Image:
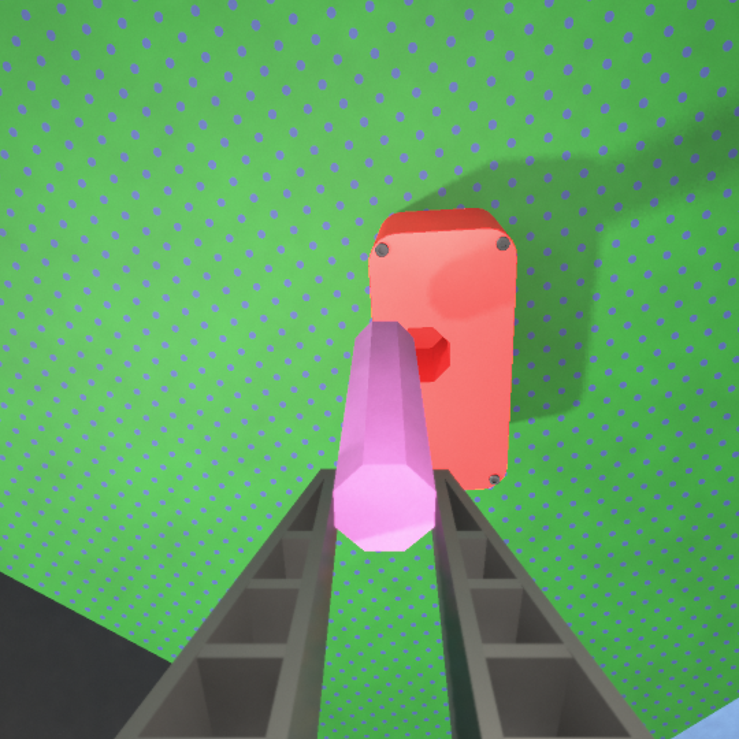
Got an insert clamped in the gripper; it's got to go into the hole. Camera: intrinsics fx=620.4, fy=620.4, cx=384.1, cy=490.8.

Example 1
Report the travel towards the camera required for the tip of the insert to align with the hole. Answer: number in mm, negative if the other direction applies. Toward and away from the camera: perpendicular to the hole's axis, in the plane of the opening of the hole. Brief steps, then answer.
Tip at (384, 349), hole at (421, 355)
Gap along the axis ≈ 36.9 mm
Pushed straight in, it lands at (389, 320)
Its miss has a component of 33.0 px closer to the camera
Scale that way ≈ 2.49 px/mm
Offset = 33.0 / 2.49 = 13.3 mm
Final answer: -13.3
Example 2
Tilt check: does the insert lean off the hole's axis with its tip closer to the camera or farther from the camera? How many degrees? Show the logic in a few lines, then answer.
Tip at (384, 349)
50 mm back along its center line: (384, 405)
If it were straight, that would be at (375, 407)
The difference has a component of 2.3 px closer to the camera
At about 3.44 px/mm, that's 2.3 / 3.44 = 0.7 mm
Its tail end leans asin(0.7 / 50) = 1° that way, so its tip points farther from the camera
Final answer: Farther, 1°
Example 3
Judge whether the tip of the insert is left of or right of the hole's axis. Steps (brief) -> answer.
Tip at (384, 349), hole at (421, 355)
Gap along the axis ≈ 36.9 mm
Pushed straight in, it lands at (389, 320)
Its miss has a component of 34.7 px left
Scale that way ≈ 2.52 px/mm
Offset = 34.7 / 2.52 = 13.8 mm
Final answer: Left
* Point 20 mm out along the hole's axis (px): (421, 372)
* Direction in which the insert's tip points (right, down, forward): [0.00, -0.50, 0.87]
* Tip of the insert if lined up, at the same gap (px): (421, 389)
